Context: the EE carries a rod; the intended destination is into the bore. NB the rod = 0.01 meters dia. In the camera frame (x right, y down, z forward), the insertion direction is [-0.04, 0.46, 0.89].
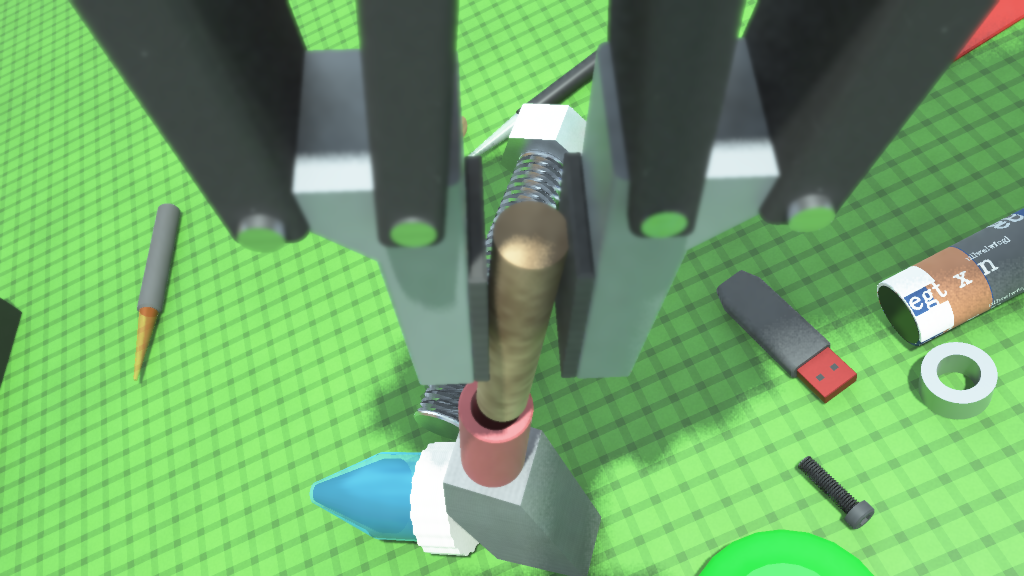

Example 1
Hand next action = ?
Move the rod 1 mm left. Then push it straight in.
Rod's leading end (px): [502, 396]
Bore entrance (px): [495, 405]
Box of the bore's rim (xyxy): [470, 382, 521, 430]
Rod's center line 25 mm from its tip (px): [511, 348]
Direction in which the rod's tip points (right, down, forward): [-0.07, 0.43, 0.90]
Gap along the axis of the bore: 5 mm
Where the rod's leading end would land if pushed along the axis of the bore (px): [501, 405]
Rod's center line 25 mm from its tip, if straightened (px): [506, 344]
